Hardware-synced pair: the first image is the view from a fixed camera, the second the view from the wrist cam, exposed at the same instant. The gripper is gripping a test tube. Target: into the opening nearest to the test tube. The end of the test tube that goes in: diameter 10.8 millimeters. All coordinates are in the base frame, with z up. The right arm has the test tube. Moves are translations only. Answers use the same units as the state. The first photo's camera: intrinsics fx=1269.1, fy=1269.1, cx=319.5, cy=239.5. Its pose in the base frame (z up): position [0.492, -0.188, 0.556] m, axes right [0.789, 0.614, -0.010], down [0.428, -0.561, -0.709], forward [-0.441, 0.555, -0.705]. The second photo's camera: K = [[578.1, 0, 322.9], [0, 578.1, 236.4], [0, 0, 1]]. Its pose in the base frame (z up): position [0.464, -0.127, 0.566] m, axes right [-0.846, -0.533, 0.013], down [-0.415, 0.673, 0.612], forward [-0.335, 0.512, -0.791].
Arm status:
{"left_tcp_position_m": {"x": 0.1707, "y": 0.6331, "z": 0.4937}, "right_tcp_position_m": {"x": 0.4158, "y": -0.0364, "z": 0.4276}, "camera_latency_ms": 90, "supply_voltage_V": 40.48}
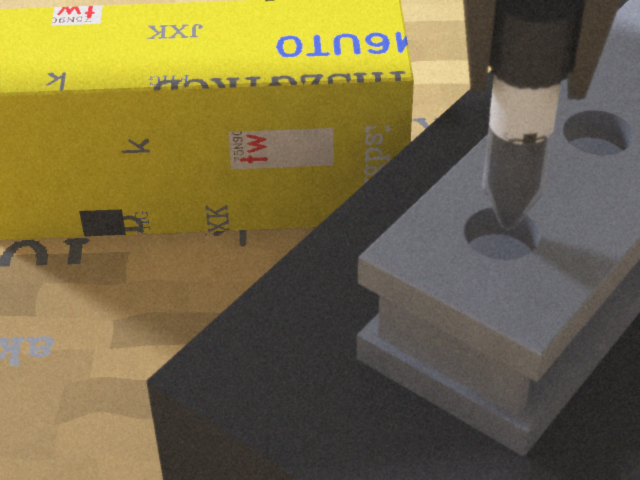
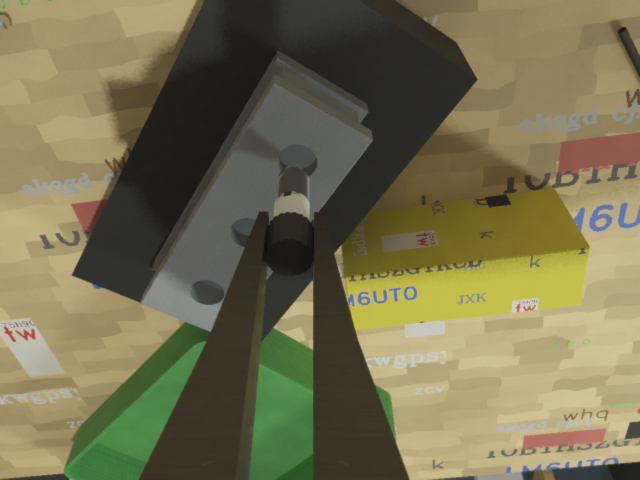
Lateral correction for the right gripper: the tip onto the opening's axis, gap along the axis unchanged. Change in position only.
{"x": -0.0005, "y": -0.0010, "z": 0.0000}
